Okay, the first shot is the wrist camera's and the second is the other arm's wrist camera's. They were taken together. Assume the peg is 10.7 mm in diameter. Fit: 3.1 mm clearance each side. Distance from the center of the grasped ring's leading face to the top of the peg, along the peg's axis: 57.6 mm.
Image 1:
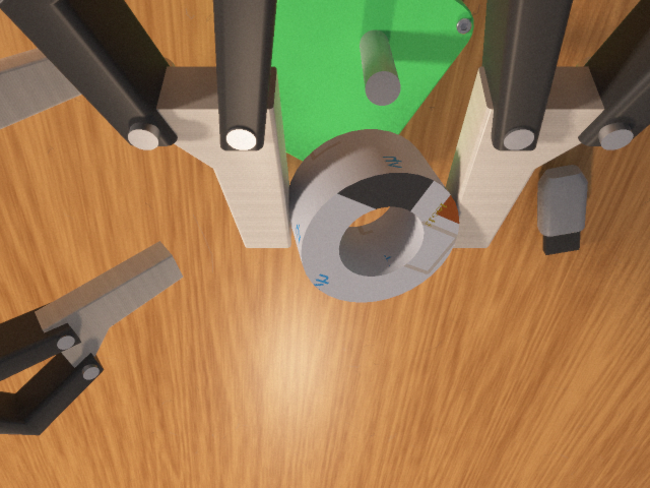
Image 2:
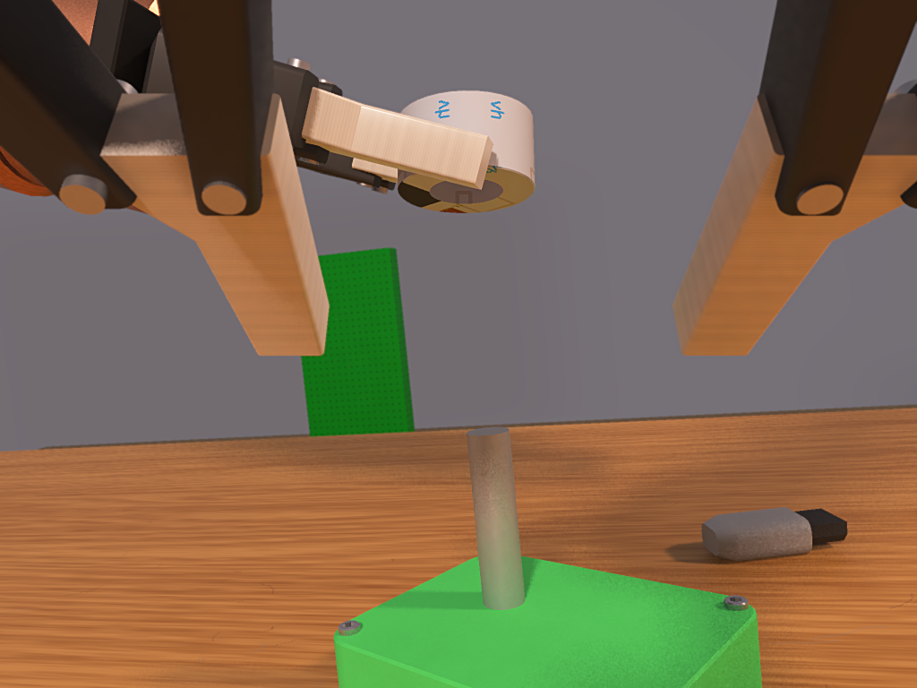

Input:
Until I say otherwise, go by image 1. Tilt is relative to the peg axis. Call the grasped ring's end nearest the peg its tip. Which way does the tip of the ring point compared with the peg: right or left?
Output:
Left
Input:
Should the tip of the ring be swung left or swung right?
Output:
It should be swung right.
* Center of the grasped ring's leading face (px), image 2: [466, 191]
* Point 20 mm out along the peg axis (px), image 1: [388, 116]
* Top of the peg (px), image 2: [487, 431]
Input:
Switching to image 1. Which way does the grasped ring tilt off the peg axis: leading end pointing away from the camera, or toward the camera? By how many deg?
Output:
5° toward
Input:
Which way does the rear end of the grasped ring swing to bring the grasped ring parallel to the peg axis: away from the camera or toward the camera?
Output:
Toward
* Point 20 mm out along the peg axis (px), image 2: [480, 350]
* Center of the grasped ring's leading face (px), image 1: [358, 195]
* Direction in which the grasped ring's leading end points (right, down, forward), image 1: [-0.23, -0.62, 0.75]
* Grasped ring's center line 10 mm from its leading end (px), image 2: [465, 150]
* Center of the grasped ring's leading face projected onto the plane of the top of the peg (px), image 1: [351, 94]
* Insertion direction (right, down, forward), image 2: [0.10, 0.99, 0.07]
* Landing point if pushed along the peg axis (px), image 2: [489, 438]
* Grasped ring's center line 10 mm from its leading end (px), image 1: [372, 222]
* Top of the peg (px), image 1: [382, 88]
